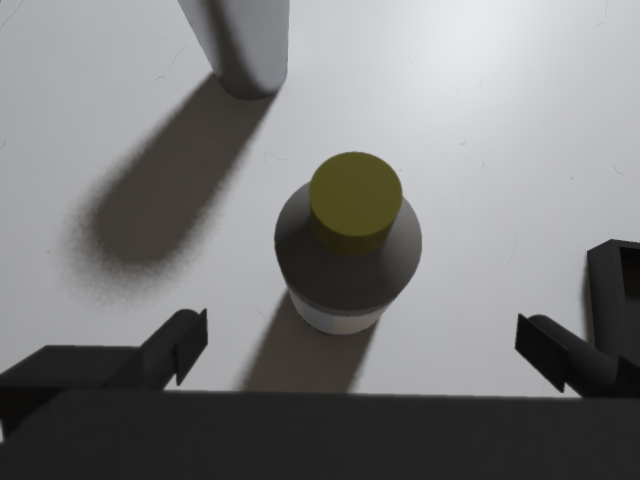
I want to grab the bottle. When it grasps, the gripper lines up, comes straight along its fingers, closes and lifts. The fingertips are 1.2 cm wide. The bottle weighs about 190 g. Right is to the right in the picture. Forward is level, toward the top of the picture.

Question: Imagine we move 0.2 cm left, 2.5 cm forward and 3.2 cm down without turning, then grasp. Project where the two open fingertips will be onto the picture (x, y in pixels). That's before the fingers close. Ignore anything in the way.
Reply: (229, 276) and (465, 279)

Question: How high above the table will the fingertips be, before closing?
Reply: 7.5 cm

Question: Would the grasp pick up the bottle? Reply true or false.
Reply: true

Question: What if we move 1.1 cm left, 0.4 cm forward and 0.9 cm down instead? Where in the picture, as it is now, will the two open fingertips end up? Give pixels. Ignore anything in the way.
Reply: (183, 316) and (468, 321)

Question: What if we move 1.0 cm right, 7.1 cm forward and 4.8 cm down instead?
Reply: (269, 192) and (468, 194)
